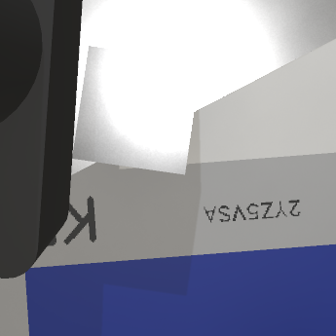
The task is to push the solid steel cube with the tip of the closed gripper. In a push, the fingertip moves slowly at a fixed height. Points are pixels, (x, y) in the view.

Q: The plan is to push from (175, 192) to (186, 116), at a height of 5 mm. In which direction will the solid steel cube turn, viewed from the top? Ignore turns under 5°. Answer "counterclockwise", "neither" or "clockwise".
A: counterclockwise

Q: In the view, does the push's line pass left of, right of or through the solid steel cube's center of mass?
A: Right of it

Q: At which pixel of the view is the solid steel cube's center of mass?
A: (140, 106)

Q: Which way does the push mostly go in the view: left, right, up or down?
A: up
